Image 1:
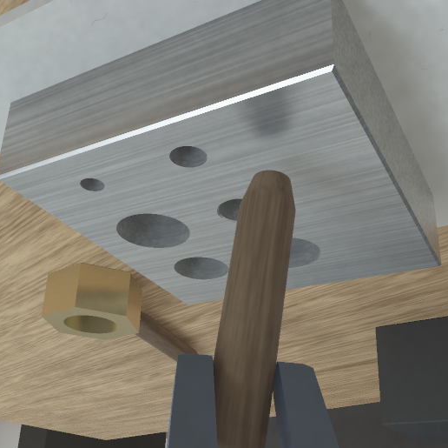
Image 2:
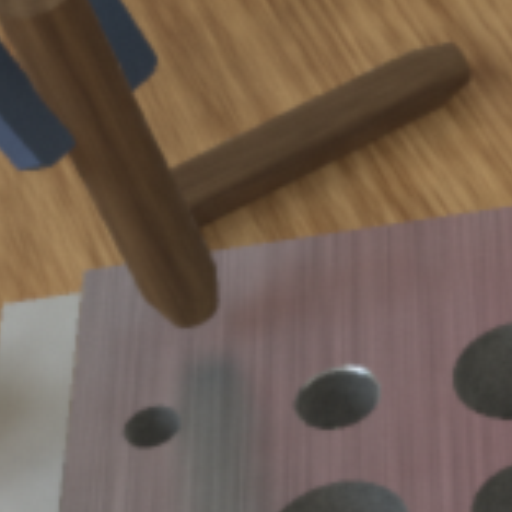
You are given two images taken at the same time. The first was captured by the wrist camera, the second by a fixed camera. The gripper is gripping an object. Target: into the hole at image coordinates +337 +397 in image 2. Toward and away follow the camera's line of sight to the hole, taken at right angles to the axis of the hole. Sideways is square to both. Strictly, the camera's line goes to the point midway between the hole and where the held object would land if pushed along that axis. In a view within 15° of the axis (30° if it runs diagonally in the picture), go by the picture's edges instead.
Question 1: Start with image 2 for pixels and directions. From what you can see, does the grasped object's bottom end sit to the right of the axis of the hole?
No
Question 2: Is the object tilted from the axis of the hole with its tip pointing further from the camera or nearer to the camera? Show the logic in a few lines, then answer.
If it were straight, the object would be seen about 49° from end-on
It's seen about 44° from end-on
Its rear end leans 49 - 44 = 5° nearer to the camera, so its tip points further from the camera
Answer: Further
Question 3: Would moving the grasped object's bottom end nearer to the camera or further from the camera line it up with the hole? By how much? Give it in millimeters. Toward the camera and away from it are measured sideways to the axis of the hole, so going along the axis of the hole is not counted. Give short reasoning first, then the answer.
Image 2: tip at (192, 307), hole at (337, 397)
Image 1: tip at (271, 180), hole at (242, 211)
Let g be the gap along the axis, d the offset away from image 2's camera, and s the offset to the right in image 2
s ≈ -16.4 mm
In image 2 it looks 19.7 mm out along the axis: 0.72 g + 0.69 d + 0.02 s = 19.7
In image 1 it looks -6.7 mm out along the axis: 0.87 g - 0.31 d + 0.38 s = -6.7
Solving: g = 7.1 mm, d = 21.6 mm
Answer: Nearer, 21.6 mm
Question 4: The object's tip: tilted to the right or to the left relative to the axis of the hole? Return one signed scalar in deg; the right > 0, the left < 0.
+5
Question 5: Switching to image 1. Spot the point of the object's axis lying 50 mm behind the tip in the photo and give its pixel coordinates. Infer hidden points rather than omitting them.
(237, 408)
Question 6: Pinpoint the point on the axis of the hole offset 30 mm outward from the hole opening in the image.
(239, 320)
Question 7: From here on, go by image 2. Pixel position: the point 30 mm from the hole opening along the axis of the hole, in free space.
(295, 253)
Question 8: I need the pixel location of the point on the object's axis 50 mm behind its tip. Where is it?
(80, 82)
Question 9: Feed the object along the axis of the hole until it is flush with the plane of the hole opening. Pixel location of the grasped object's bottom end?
(203, 339)
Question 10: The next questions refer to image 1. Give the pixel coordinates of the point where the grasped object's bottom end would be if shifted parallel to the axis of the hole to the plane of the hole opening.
(271, 153)
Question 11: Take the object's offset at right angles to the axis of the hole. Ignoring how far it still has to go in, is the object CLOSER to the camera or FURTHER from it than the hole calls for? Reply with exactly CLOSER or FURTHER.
CLOSER
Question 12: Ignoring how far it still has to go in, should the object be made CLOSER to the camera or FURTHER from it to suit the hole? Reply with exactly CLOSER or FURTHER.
FURTHER
